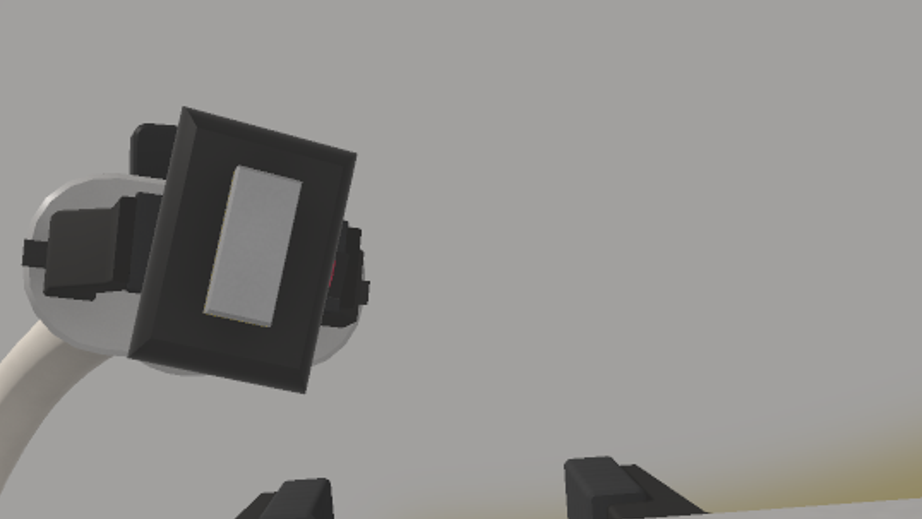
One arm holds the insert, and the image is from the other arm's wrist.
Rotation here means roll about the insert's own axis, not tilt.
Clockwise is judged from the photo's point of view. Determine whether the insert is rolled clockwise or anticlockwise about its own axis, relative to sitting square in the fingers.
Clockwise
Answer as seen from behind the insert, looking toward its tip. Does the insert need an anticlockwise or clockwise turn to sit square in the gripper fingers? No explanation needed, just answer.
Clockwise
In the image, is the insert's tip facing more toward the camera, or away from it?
Toward
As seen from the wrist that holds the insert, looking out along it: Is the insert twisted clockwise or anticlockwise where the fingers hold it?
Anticlockwise
